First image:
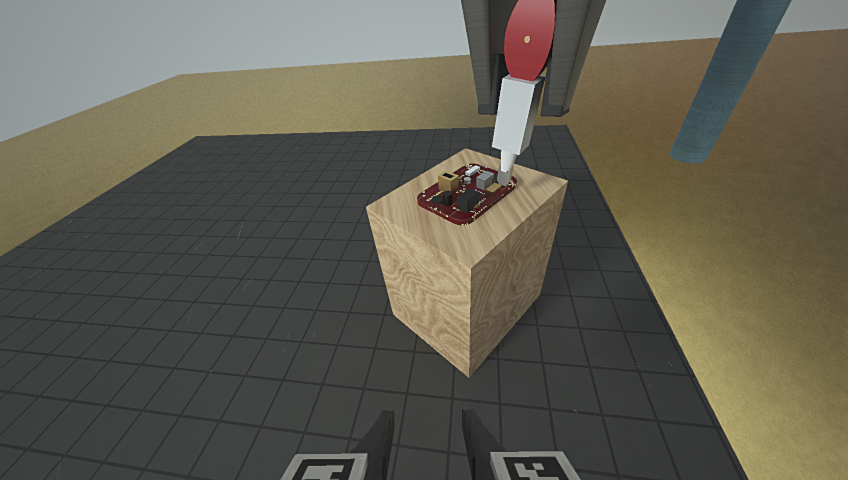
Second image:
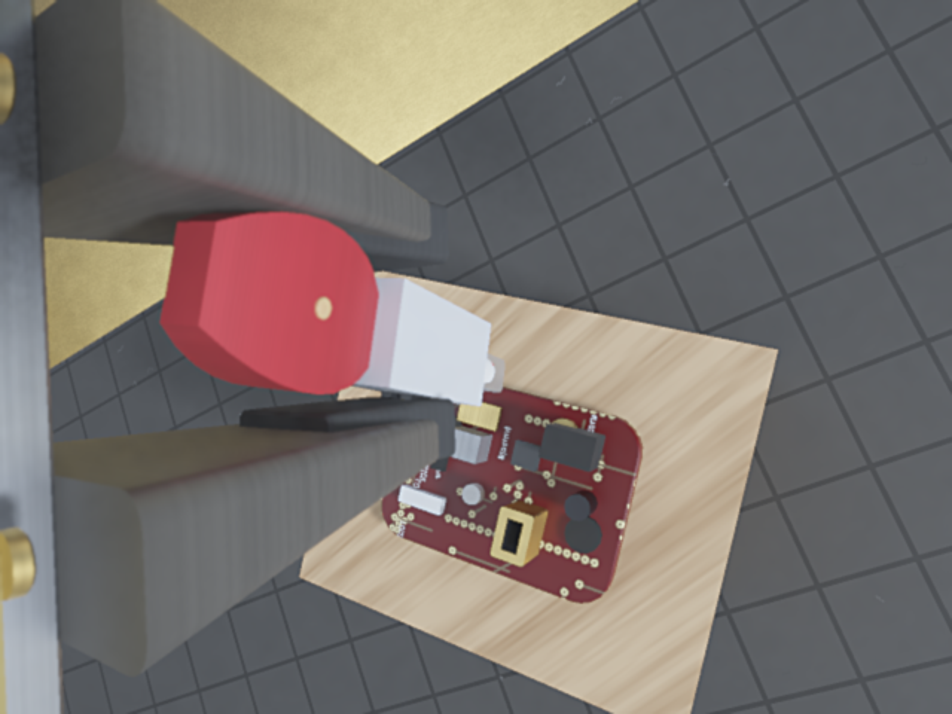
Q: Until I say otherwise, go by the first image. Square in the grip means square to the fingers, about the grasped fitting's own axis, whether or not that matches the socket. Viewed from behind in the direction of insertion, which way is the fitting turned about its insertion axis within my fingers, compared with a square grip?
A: Clockwise
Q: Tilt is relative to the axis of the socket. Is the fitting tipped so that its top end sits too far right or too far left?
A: right
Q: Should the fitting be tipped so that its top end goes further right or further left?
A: left
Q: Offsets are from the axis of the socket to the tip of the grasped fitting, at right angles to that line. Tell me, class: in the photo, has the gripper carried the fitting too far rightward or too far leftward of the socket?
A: It has carried it too far rightward.
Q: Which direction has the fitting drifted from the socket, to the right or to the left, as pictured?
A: It has drifted to the right.
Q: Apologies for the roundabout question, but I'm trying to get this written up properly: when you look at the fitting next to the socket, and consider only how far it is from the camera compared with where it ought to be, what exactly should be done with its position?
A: Move it farther from the camera
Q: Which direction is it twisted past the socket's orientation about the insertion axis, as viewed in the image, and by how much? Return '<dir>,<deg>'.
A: counterclockwise,8.2
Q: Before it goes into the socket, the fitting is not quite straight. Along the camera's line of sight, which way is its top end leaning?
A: Toward the camera
